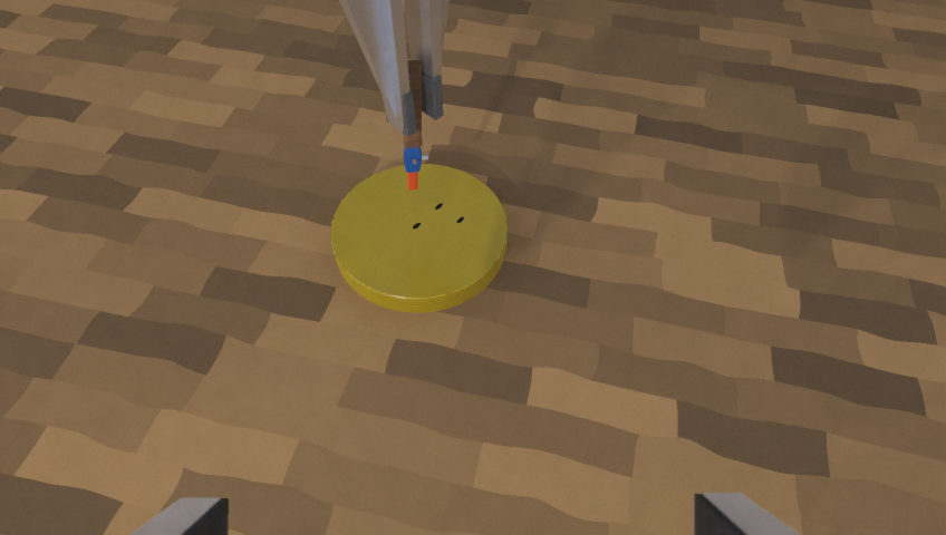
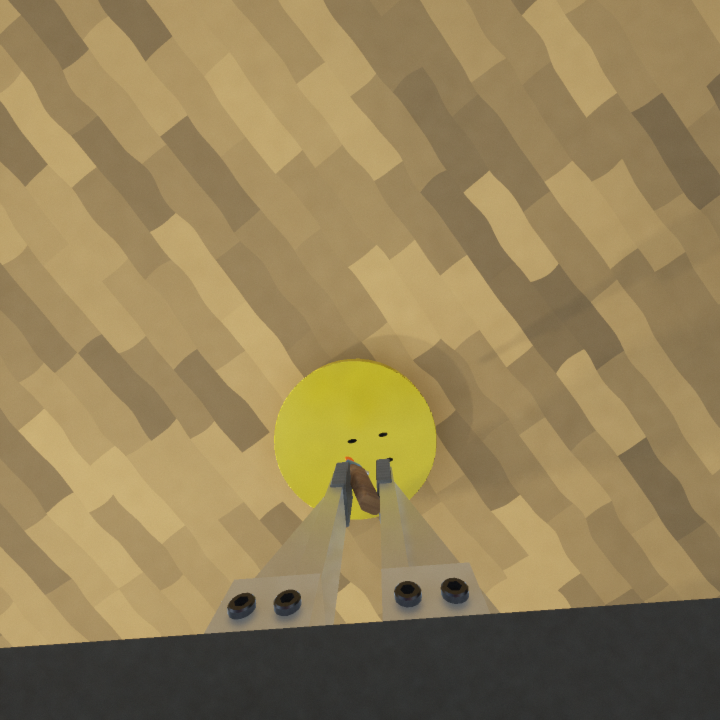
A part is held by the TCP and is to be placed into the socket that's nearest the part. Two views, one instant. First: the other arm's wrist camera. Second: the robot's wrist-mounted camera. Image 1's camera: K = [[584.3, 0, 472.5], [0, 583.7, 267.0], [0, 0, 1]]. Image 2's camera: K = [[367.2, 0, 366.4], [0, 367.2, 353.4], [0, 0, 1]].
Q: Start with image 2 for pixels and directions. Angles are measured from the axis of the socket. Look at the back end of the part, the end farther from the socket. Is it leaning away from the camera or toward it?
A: Toward it
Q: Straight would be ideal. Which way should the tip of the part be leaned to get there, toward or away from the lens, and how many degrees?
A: Toward the lens, 9°
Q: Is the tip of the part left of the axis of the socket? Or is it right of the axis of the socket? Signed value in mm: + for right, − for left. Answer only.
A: -0.1
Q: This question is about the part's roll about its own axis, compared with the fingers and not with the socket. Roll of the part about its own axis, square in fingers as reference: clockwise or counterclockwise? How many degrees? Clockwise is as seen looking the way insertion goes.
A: Can't tell exactly from this view: probably between 33° clockwise and 4° clockwise. A closer look or another angle would help.
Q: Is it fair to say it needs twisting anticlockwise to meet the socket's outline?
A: Yes
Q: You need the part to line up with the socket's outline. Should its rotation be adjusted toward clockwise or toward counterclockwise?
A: It should be adjusted toward counterclockwise.
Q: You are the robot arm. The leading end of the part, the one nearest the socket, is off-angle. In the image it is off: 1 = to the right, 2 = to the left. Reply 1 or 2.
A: 2
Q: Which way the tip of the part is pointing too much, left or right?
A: It points too much to the left.
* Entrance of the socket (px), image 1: (416, 225)
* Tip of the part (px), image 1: (412, 188)
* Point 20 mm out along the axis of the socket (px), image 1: (414, 198)
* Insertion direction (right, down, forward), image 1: [-0.02, 0.59, 0.81]
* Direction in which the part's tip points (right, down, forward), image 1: [-0.07, 0.74, 0.67]
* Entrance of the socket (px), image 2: (352, 441)
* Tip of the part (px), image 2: (349, 458)
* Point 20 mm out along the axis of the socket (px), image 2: (350, 454)
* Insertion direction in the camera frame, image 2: [0.01, -0.08, 1.00]
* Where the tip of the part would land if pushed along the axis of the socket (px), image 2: (351, 440)
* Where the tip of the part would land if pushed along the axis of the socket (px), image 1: (416, 225)
